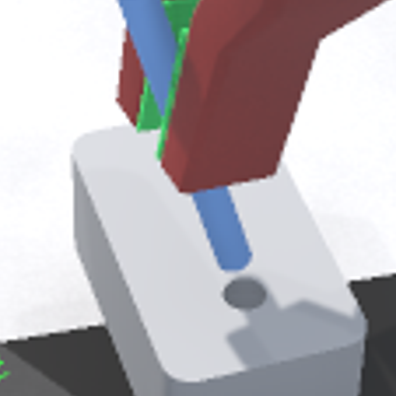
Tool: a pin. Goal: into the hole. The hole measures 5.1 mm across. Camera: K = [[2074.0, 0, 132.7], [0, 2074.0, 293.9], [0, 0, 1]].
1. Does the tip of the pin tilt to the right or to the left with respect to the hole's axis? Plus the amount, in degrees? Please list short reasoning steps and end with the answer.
Tip at x=234, y=257
30 mm back along its center line: x=173, y=92
If it were straight, that would be at x=244, y=61
The difference has a component of 69.2 px to the left
At about 9.46 px/mm, that's 69.2 / 9.46 = 7.3 mm
Its tail end leans asin(7.3 / 30) = 14° that way, so its tip points to the right
Answer: Right, 14°
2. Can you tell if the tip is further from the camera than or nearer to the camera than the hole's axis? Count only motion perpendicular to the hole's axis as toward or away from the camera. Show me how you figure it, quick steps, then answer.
Tip at x=234, y=257, hole at x=244, y=294
Gap along the axis ≈ 3.3 mm
Pushed straight in, it lands at x=233, y=277
Its miss has a component of 16.4 px further from the camera
Scale that way ≈ 6.21 px/mm
Offset = 16.4 / 6.21 = 2.6 mm
Answer: Further
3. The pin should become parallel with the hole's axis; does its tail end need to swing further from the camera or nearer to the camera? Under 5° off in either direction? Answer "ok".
Further
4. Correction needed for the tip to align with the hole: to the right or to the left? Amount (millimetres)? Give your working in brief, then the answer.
Tip at x=234, y=257, hole at x=244, y=294
Gap along the axis ≈ 3.3 mm
Pushed straight in, it lands at x=233, y=277
Its miss has a component of 12.2 px to the left
Scale that way ≈ 8.52 px/mm
Offset = 12.2 / 8.52 = 1.4 mm
Answer: Right, 1.4 mm
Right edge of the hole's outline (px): x=266, y=295
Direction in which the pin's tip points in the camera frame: [0.25, 0.57, 0.78]
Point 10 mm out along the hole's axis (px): x=248, y=234
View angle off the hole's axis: 43°
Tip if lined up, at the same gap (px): x=245, y=274
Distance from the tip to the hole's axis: 3.0 mm
